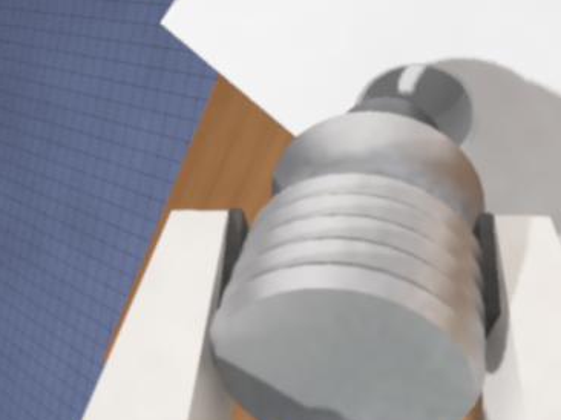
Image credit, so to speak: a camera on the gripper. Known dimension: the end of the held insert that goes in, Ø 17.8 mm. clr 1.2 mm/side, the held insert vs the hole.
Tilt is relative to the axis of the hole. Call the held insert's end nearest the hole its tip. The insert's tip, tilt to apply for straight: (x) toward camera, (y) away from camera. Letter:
x
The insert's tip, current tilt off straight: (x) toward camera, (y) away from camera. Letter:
y
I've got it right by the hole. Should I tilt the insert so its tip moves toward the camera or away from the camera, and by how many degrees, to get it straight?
Tip toward the camera, 2.0°
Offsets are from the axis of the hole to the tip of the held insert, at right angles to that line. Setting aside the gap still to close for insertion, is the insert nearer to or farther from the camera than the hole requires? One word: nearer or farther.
nearer
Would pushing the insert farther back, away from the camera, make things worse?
No
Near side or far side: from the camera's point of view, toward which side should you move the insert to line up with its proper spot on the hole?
Far side
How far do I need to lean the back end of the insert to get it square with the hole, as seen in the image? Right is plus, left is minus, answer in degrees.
4.3°
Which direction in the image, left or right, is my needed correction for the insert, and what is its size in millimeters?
Right, 4.4 mm
